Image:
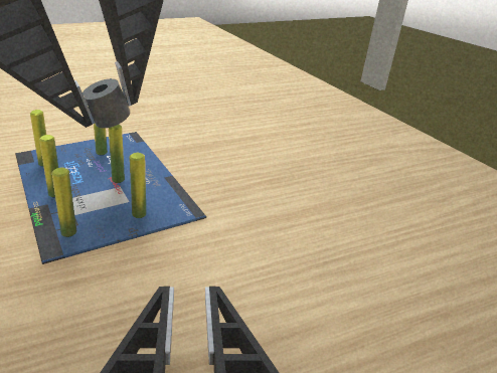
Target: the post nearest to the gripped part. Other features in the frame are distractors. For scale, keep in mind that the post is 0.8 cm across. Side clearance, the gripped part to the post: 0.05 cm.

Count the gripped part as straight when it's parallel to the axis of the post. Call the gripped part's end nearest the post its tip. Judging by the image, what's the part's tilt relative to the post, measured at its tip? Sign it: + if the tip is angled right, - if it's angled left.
18°

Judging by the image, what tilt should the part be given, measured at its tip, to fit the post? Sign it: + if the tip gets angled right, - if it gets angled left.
-18°

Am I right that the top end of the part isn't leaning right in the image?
Yes

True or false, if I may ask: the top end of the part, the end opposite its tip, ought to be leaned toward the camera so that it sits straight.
False

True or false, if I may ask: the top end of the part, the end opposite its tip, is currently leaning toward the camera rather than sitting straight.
True

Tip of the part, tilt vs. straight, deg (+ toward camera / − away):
-5°
